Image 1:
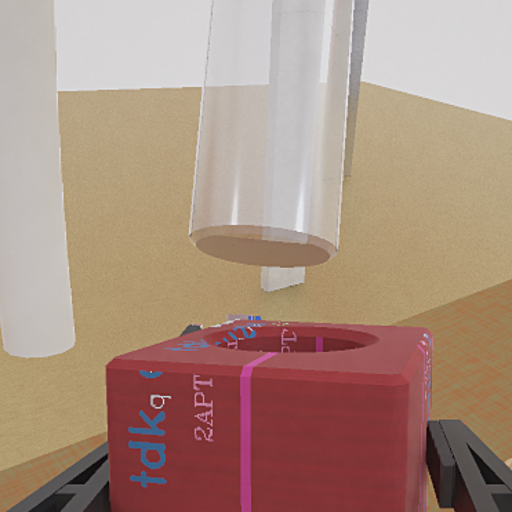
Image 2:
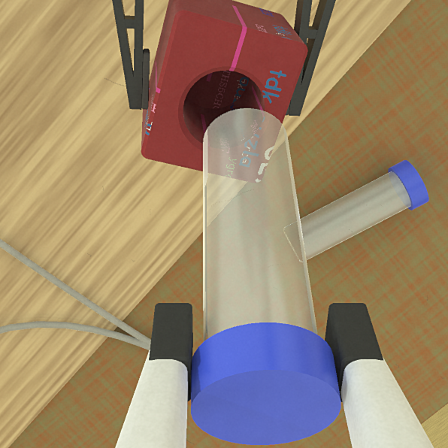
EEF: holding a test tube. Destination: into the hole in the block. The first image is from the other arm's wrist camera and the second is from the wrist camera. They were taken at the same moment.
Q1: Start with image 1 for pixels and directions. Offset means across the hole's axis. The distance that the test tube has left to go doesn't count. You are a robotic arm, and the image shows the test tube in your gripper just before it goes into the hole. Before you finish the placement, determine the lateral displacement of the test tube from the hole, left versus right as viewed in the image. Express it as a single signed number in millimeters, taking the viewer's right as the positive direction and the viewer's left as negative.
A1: -4.6 mm
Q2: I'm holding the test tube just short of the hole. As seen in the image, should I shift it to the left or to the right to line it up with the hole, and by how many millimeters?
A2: To the right, 4.6 mm
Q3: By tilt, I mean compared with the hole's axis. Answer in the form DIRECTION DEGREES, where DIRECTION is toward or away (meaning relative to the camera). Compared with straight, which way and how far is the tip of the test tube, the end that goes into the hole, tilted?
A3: toward 15
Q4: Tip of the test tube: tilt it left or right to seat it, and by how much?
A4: Right by 4°
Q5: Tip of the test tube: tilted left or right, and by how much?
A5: Left by 4°
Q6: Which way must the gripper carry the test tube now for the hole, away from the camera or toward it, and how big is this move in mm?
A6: Toward the camera, 4.0 mm.
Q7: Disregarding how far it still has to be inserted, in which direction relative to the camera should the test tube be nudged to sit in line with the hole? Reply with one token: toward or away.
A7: toward
